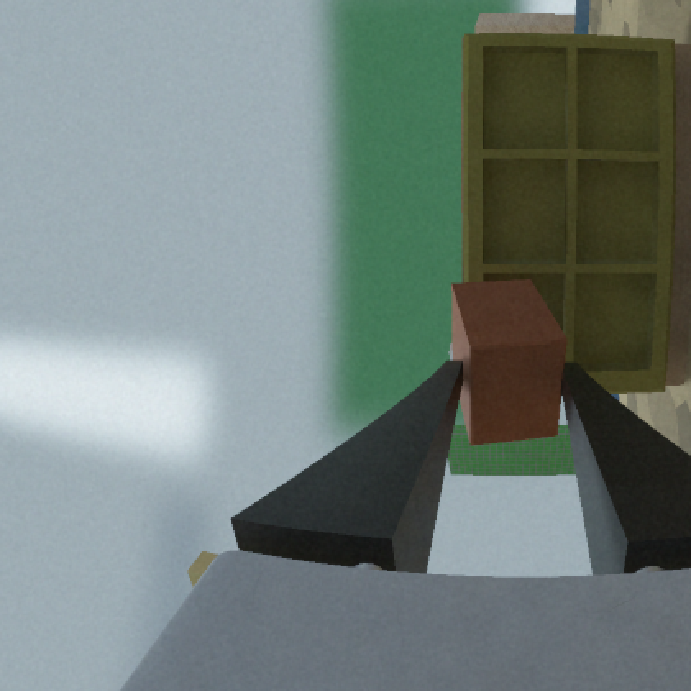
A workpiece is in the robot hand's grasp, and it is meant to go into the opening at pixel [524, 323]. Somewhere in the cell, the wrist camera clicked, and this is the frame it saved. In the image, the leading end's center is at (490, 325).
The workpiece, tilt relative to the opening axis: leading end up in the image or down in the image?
up

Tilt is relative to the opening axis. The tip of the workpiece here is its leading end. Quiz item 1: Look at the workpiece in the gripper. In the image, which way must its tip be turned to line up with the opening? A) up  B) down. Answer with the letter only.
B

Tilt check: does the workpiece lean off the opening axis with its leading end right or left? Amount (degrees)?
13° left

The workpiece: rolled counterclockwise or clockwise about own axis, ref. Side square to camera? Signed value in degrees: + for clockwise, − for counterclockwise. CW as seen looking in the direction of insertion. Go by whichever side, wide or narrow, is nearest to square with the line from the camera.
19

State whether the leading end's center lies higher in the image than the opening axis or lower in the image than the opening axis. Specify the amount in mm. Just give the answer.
3 mm higher

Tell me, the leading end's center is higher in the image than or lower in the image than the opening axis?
higher

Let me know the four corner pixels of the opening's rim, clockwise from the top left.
(482, 273), (566, 273), (564, 371), (483, 372)

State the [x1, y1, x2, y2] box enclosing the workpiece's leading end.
[453, 280, 527, 368]

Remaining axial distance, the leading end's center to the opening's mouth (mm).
Unclear when looking along the axis: roughly 0 to 21 mm. A look from the side would settle it.

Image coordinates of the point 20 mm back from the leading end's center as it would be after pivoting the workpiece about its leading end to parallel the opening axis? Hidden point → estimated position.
(487, 341)

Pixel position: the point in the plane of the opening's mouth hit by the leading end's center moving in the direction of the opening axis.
(491, 316)

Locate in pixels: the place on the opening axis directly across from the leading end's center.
(525, 333)
